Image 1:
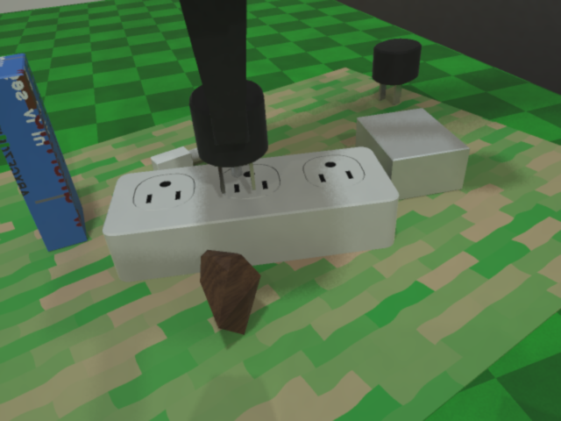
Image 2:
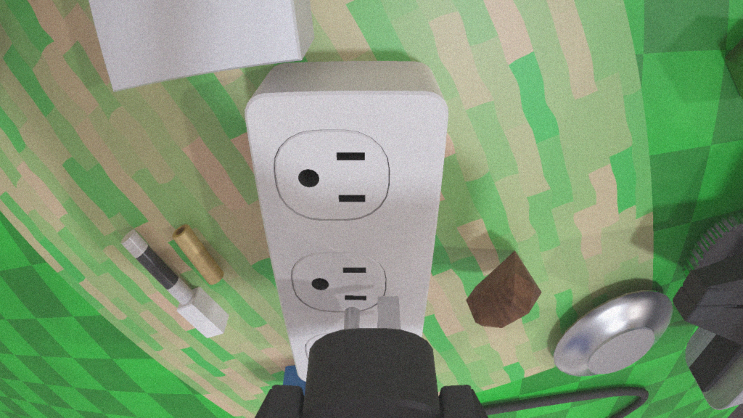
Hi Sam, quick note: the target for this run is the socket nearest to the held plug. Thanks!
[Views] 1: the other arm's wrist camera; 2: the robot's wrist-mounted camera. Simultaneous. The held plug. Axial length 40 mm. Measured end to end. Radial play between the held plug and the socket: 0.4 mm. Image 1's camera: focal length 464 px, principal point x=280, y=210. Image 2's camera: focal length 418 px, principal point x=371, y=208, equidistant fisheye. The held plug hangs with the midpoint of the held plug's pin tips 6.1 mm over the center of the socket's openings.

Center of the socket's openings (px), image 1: x=249, y=180

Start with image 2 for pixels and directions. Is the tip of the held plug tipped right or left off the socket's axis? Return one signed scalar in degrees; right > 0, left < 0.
0
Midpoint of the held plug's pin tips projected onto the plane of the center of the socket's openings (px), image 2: x=371, y=296
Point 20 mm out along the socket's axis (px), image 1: x=245, y=141

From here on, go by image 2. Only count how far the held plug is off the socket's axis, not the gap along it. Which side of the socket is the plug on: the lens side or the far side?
the far side

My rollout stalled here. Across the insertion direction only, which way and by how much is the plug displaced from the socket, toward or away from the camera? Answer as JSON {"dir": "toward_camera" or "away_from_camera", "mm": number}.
{"dir": "away_from_camera", "mm": 4.9}

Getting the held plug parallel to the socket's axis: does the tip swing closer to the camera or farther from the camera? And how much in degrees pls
0°
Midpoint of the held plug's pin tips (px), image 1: x=237, y=182
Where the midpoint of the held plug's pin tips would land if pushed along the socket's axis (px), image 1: x=239, y=194
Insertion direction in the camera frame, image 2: [0.00, -0.59, 0.81]
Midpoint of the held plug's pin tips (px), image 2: x=371, y=310
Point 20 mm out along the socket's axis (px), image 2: x=335, y=335
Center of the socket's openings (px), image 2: x=338, y=284
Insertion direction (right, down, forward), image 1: [0.06, 0.81, 0.58]
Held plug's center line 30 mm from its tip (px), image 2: x=371, y=395
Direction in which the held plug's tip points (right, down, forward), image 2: [0.00, -0.59, 0.81]

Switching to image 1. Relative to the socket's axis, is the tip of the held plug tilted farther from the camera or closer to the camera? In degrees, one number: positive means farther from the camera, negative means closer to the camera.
0

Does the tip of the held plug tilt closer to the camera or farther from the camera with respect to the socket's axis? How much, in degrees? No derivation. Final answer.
0°
